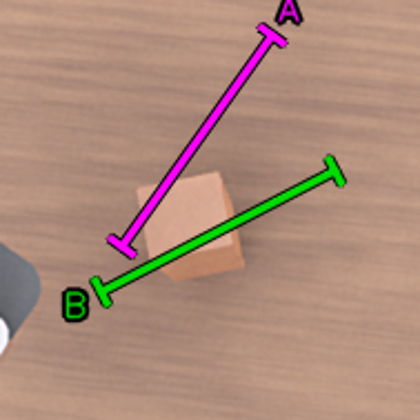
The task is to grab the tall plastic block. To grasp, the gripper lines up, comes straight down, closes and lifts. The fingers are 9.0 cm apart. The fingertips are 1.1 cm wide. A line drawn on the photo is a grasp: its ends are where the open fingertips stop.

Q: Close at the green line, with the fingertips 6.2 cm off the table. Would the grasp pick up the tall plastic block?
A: Yes.
